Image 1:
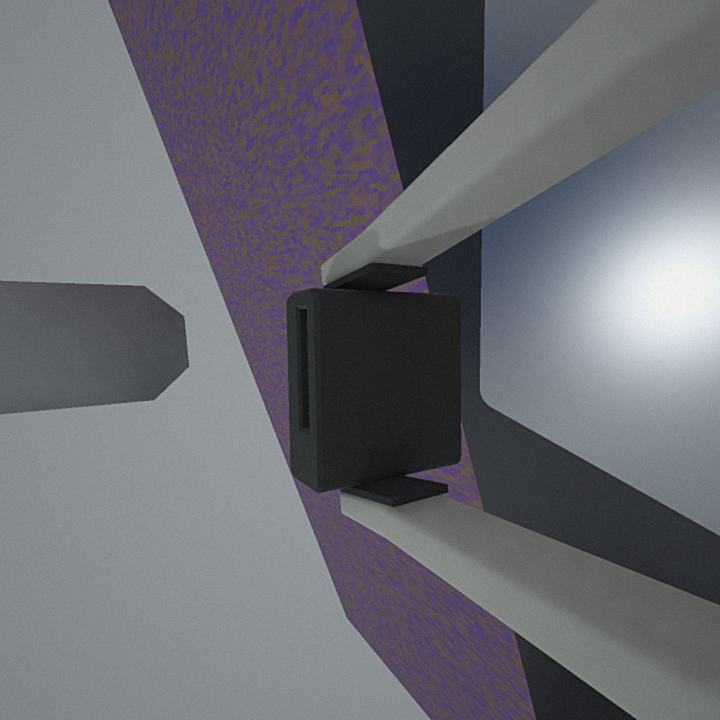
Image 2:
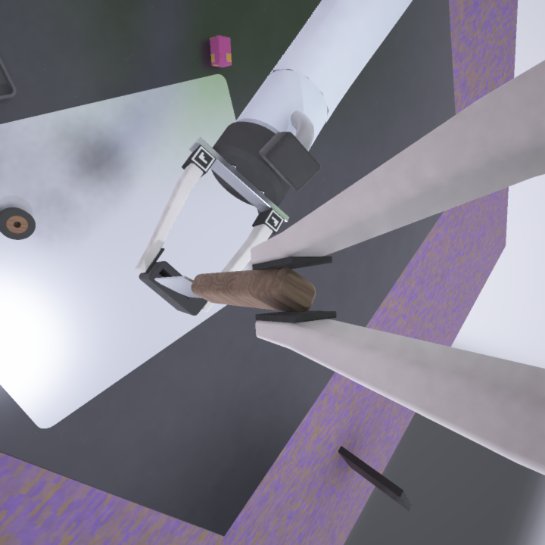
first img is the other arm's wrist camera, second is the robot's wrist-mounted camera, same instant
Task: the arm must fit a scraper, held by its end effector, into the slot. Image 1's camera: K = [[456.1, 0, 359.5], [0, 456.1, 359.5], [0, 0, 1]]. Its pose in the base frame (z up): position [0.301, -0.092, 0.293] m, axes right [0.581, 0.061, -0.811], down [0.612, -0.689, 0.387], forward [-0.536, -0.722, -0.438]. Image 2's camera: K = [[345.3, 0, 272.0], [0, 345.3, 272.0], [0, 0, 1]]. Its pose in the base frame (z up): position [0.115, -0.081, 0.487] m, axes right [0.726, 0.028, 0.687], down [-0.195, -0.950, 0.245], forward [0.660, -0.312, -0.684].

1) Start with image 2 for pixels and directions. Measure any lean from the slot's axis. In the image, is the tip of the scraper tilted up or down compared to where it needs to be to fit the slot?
down
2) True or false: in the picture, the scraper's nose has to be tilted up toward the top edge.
True
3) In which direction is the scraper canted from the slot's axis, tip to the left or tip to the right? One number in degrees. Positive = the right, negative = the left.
-1.9
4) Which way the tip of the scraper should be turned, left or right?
It should be turned to the right.
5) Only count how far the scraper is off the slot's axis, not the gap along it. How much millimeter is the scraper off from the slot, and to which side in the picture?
11.5 mm to the left
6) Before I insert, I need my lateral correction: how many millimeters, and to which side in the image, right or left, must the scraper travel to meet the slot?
11.5 mm, right
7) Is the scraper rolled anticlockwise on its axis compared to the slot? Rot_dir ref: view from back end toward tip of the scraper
yes
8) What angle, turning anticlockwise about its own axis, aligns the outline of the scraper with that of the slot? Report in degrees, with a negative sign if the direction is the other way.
-13.3
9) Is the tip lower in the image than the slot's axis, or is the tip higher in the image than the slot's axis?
lower
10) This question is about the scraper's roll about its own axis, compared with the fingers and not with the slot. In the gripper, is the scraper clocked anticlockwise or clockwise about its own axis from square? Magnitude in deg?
29.7° clockwise
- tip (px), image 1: (186, 341)
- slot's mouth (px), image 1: (302, 369)
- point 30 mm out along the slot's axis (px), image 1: (170, 377)
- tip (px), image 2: (169, 287)
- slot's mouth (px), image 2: (176, 283)
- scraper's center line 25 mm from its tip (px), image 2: (180, 287)
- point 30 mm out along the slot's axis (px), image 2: (187, 284)
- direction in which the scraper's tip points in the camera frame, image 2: [-0.53, 0.03, 0.84]
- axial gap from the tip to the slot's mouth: 24.9 mm
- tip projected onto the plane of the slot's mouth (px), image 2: (160, 286)
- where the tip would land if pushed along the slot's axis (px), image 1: (287, 339)
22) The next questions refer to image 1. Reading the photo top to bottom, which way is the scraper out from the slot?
Toward the top
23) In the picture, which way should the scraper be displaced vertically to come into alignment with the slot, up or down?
Down
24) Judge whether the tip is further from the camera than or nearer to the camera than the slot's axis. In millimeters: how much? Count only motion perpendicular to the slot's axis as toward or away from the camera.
8.8 mm further
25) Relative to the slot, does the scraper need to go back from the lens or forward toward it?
Forward toward the lens, 8.8 mm.
